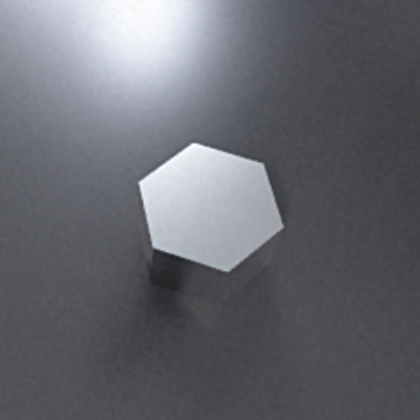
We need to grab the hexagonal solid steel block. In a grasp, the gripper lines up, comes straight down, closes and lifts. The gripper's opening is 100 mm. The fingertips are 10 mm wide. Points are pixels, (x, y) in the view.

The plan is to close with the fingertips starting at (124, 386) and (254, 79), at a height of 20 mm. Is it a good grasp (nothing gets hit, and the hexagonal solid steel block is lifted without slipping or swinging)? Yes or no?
Yes
